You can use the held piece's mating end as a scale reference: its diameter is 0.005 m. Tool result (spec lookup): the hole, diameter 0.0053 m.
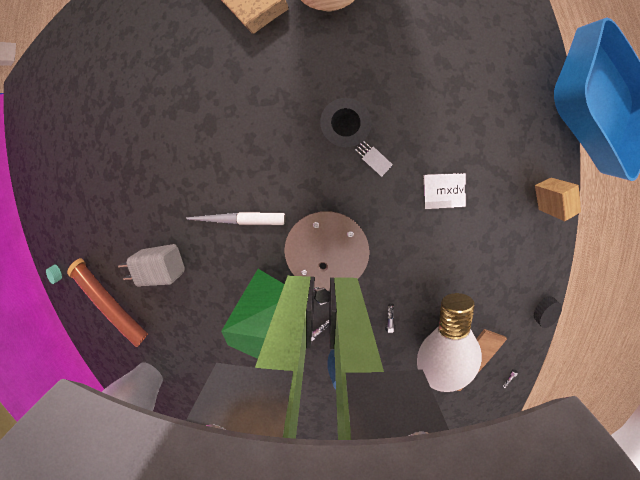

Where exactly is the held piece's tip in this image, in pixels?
(317, 290)

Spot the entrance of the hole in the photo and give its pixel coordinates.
(322, 266)

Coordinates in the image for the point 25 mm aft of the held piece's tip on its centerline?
(322, 296)

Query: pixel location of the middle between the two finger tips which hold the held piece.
(321, 293)

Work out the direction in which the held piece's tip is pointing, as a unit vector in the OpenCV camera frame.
[-0.11, 0.08, 0.99]

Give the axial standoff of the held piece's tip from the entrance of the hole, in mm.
28.7 mm

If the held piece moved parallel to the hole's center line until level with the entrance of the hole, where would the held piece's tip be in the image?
(321, 270)

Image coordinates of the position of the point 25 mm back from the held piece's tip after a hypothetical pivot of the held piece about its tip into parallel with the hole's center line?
(312, 314)

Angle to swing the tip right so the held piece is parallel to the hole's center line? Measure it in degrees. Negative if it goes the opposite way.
+7.1

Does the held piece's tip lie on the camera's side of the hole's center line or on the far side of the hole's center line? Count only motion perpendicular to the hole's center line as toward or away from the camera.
Far side

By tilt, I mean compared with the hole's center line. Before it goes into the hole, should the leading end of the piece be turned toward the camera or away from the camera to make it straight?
toward

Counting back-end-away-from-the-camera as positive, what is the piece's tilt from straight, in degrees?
-25.8 degrees
